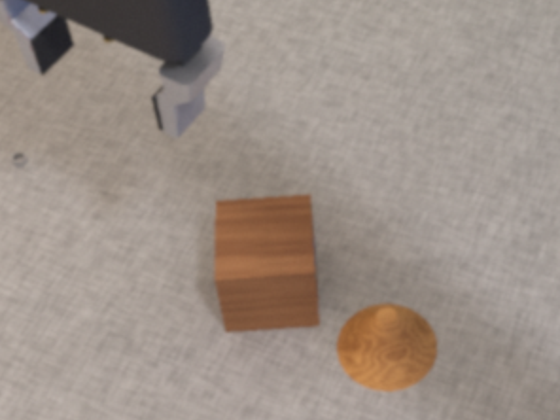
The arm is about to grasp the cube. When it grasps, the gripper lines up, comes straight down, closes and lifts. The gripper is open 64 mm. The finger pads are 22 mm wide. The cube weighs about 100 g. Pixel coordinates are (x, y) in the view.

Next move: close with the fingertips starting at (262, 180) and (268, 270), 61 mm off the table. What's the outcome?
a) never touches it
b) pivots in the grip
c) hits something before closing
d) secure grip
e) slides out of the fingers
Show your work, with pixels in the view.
Way in: clear.
Between the pads: nothing. They close 5 mm short of it.
Answer: a
